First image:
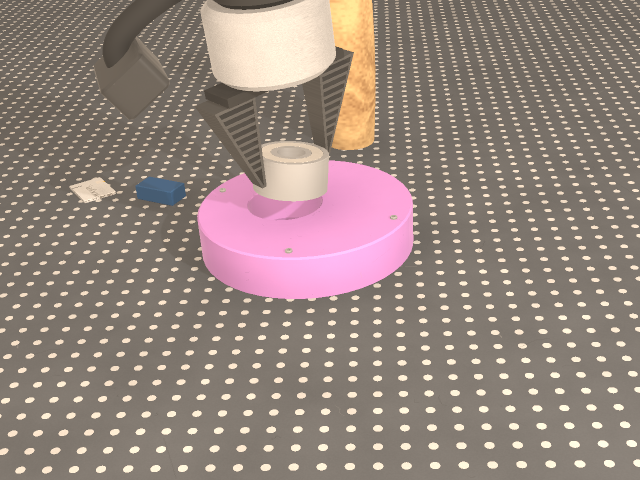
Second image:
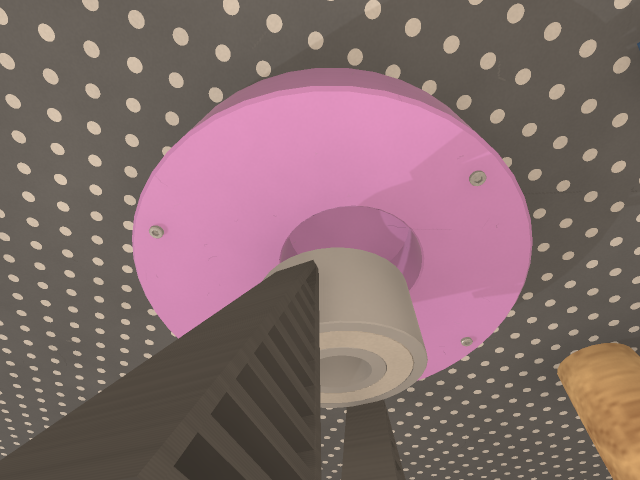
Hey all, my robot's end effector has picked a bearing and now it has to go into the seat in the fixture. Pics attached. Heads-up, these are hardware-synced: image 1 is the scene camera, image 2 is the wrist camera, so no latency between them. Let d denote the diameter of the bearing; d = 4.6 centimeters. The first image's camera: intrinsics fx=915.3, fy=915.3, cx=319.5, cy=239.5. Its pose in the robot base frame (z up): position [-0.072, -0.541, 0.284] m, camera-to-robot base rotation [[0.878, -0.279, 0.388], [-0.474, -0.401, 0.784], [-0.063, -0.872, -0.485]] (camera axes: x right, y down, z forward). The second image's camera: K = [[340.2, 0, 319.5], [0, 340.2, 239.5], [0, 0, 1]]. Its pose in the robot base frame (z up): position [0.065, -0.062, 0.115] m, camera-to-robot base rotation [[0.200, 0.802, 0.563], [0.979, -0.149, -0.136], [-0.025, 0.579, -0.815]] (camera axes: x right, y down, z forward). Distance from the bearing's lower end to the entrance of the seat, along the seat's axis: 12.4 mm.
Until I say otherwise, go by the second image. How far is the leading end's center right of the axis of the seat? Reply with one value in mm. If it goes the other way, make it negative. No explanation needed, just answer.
-6.2
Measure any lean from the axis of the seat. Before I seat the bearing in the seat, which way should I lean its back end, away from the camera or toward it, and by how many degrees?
Toward the camera, by 7 degrees.
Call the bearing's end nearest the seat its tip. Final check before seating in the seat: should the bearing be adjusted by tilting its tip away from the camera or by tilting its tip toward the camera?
It should be adjusted by tilting its tip 7° away from the camera.
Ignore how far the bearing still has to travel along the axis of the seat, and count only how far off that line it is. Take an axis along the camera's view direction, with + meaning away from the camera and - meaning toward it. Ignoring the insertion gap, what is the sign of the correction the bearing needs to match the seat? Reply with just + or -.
-
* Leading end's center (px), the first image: [290, 187]
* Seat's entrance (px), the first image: [284, 202]
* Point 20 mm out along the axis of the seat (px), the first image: [282, 173]
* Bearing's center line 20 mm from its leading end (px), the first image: [291, 156]
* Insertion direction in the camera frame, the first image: [0.06, 0.87, 0.48]
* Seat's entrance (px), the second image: [350, 268]
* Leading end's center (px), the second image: [332, 301]
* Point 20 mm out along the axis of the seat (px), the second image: [354, 313]
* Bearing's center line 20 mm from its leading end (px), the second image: [337, 361]
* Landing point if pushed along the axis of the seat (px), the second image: [332, 274]
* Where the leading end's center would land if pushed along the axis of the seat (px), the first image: [291, 205]
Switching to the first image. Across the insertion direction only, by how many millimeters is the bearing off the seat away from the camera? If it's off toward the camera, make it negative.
-5.3 mm
